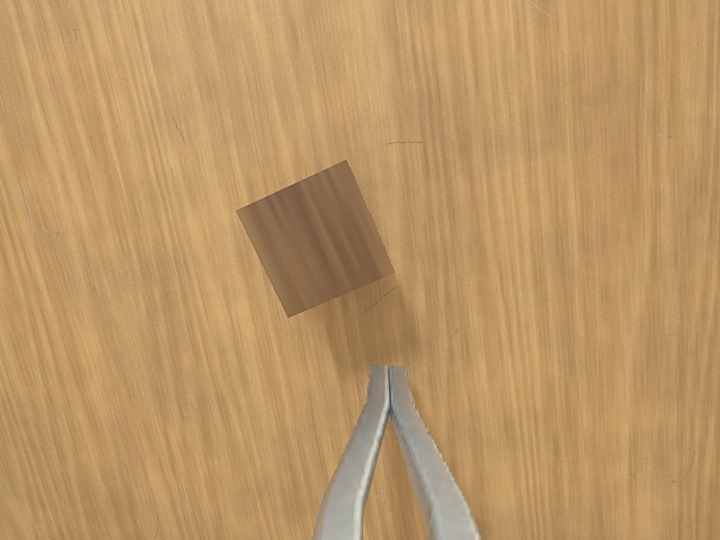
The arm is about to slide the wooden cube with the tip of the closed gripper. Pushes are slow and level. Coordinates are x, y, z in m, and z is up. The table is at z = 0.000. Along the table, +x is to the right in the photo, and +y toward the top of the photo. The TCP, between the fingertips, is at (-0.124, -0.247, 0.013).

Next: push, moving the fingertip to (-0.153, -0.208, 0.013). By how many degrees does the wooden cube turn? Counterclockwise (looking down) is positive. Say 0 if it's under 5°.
-17
